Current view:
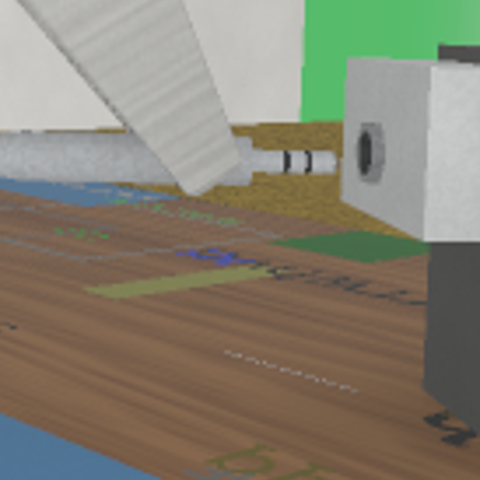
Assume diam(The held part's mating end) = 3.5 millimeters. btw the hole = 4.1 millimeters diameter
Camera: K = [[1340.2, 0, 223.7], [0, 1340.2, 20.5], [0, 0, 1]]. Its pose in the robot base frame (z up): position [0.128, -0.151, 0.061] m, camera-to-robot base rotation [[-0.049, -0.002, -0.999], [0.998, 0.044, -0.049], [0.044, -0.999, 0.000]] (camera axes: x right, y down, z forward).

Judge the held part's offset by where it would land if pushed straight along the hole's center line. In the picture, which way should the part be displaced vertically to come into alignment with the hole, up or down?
Up
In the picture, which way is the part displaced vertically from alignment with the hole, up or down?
Down
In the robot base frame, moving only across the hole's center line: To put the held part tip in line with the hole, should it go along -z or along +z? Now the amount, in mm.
2.4 mm +z
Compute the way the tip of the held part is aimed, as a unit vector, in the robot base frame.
[-0.24, 0.97, 0.00]
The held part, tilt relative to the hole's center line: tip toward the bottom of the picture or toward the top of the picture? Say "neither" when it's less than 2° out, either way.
neither
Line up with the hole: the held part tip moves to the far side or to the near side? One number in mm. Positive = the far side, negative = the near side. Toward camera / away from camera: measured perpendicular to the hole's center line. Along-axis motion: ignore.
-7.3
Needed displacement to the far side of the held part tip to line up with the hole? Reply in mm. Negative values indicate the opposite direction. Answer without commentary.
-7.3
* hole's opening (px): [365, 152]
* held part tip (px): [335, 162]
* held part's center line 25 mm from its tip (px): [177, 159]
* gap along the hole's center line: 2.5 mm
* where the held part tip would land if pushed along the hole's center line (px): [351, 163]
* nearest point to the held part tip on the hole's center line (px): [349, 152]
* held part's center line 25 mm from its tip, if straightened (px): [177, 159]
